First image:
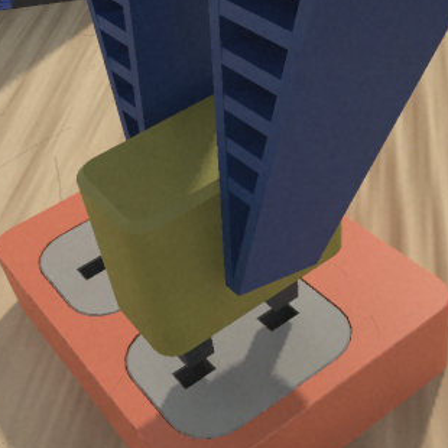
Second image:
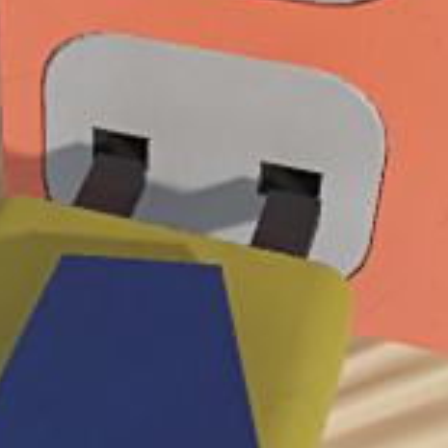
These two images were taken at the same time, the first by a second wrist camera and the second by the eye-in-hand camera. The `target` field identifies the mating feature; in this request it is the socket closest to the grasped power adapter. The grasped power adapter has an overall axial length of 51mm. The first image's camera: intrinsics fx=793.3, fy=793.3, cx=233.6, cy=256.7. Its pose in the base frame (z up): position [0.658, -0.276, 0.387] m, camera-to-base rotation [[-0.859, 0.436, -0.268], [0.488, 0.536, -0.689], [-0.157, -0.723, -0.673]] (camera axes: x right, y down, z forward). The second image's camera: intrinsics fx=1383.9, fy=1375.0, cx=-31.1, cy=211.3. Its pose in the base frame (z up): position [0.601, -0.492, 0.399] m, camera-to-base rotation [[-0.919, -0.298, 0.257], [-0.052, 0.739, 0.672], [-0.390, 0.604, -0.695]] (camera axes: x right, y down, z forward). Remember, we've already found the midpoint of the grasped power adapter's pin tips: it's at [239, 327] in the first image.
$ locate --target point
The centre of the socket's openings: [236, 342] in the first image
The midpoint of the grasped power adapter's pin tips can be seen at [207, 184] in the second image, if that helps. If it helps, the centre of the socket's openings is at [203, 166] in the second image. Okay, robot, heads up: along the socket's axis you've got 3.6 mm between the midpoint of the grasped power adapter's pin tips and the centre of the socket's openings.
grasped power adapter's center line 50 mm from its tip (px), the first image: [210, 140]
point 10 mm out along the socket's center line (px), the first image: [229, 310]
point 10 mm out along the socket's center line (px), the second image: [180, 213]
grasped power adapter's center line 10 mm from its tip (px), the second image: [184, 240]
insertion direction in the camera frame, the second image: [0.39, -0.60, 0.70]
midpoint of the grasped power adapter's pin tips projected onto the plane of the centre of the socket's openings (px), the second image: [215, 168]
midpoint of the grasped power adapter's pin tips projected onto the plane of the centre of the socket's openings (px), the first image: [242, 338]

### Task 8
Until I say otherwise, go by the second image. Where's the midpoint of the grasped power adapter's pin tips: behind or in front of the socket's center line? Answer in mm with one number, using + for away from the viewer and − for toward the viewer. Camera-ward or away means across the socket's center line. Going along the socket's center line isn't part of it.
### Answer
-1

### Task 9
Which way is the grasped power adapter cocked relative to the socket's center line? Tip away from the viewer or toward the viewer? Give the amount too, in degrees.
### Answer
toward, 6°

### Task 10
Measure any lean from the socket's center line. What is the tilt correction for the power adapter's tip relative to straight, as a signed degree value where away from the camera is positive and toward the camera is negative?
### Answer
+6°
